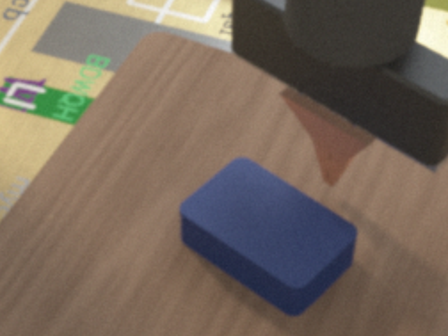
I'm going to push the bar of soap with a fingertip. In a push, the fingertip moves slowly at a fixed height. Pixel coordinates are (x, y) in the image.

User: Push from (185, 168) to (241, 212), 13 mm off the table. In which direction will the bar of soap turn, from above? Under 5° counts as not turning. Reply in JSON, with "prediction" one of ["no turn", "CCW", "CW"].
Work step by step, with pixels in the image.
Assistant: In the image, it goes mostly right.
The center of mass is at (267, 234).
The push's line passes through the center of mass.
Pushing right, through the center of mass, slides it with almost no turn.
Answer: {"prediction": "no turn"}
